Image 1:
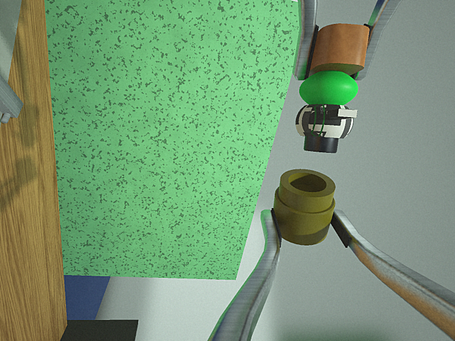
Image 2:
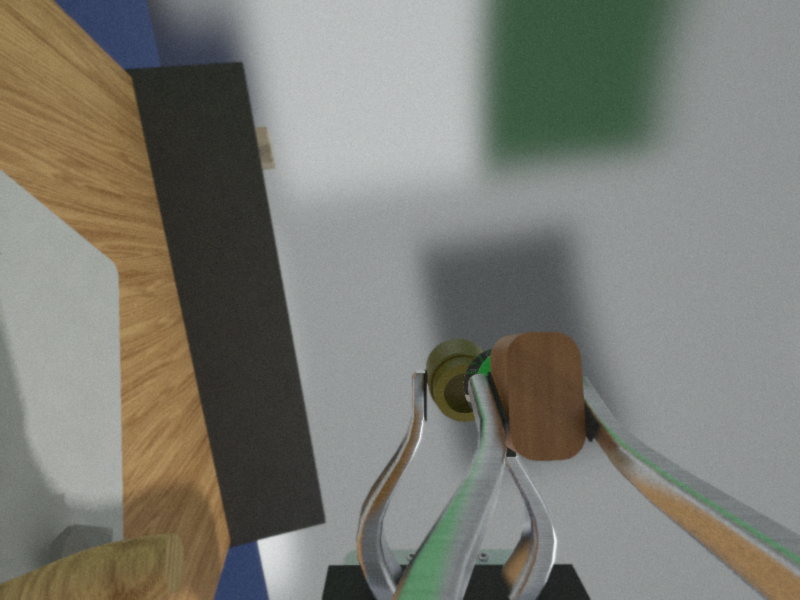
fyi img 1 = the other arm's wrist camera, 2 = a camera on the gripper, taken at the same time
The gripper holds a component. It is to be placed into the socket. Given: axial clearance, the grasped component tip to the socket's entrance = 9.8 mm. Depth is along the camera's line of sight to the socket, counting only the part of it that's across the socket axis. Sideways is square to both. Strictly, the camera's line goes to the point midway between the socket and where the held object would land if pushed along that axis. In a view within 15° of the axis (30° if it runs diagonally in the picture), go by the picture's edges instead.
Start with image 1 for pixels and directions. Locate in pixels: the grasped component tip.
(319, 151)
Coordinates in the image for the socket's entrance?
(307, 181)
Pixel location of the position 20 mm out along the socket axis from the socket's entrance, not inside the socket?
(315, 136)
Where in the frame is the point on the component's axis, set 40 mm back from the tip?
(332, 51)
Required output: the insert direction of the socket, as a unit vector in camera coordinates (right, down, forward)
[0.00, 0.87, 0.49]
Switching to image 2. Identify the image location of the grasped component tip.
(489, 383)
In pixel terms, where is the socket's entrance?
(465, 393)
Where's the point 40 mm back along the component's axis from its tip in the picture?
(538, 393)
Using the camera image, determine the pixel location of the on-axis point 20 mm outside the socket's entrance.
(475, 422)
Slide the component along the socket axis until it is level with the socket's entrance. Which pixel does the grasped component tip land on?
(483, 371)
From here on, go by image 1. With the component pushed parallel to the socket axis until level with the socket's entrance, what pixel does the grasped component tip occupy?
(315, 171)
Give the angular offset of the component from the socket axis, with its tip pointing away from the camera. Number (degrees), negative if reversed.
-21
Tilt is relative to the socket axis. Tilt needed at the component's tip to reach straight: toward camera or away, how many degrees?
Away, 21°
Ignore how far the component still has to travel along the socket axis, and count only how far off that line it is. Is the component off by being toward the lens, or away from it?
Away from the lens, 9.9 mm.
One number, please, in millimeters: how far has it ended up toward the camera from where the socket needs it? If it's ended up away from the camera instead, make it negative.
-9.9 mm
